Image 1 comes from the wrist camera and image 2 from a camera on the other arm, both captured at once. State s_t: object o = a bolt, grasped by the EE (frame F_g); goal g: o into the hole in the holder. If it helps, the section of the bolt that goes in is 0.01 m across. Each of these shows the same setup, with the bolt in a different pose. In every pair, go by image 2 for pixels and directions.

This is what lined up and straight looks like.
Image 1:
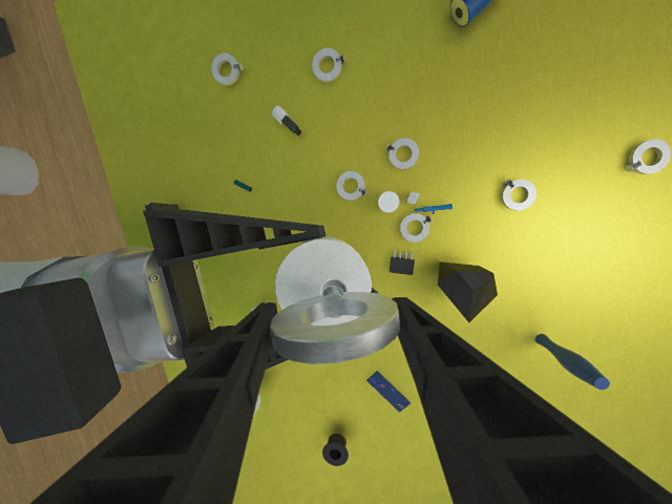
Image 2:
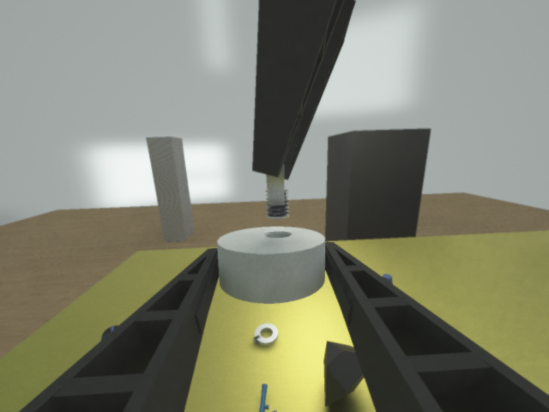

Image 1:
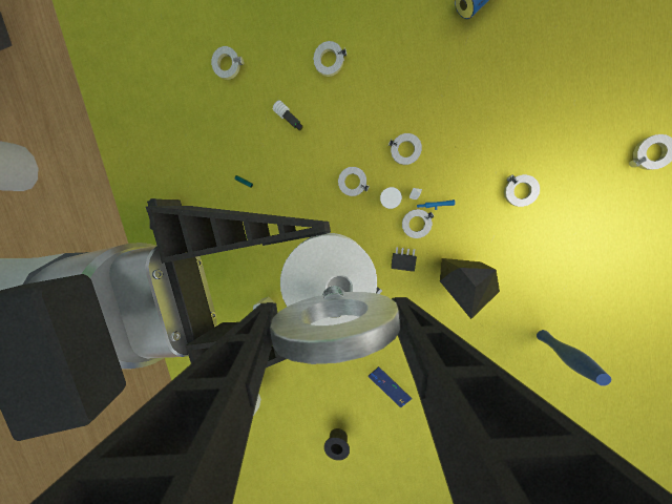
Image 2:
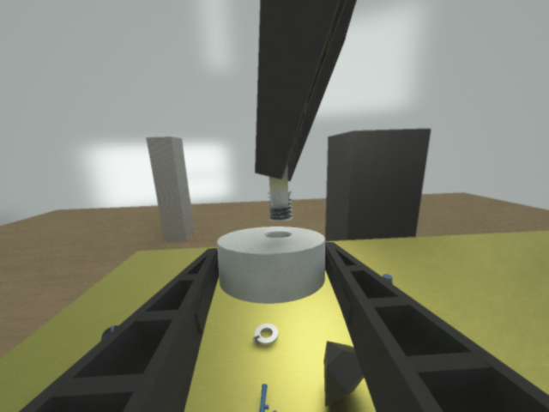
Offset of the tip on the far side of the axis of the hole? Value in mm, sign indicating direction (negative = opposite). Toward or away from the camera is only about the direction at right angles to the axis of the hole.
-3

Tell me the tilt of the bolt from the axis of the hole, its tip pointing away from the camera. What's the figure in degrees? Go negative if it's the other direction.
-0.1

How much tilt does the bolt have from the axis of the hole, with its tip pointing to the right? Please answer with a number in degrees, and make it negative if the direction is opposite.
0.8
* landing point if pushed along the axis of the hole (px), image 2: (281, 235)
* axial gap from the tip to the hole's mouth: 7 mm

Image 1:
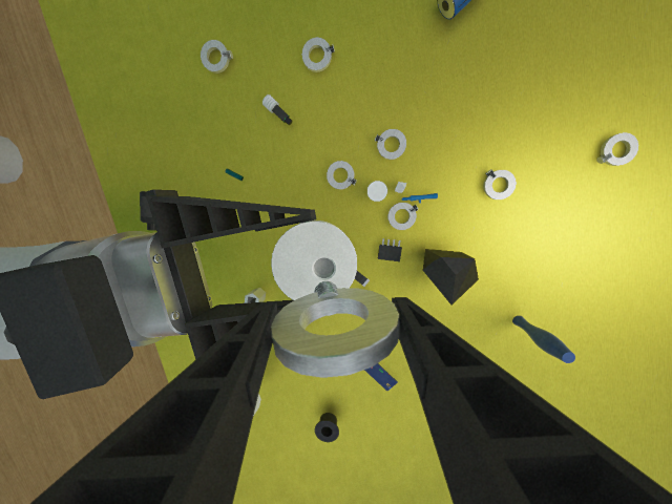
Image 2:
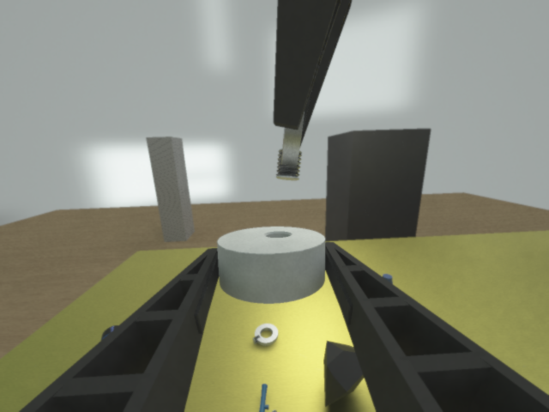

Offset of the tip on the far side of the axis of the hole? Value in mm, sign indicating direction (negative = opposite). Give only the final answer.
0

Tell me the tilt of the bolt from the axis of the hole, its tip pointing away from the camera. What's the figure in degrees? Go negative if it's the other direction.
-5.2

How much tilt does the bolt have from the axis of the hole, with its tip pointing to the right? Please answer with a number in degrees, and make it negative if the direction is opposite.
-6.8
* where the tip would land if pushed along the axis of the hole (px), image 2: (288, 234)
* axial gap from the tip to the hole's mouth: 23 mm
